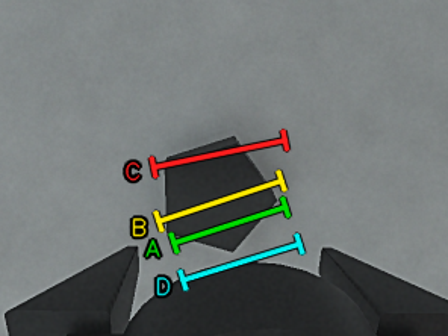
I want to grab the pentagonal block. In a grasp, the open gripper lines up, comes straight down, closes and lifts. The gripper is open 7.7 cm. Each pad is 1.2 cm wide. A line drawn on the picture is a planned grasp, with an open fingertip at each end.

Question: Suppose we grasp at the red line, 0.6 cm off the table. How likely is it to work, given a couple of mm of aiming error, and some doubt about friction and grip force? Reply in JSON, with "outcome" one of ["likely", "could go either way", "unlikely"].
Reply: {"outcome": "likely"}
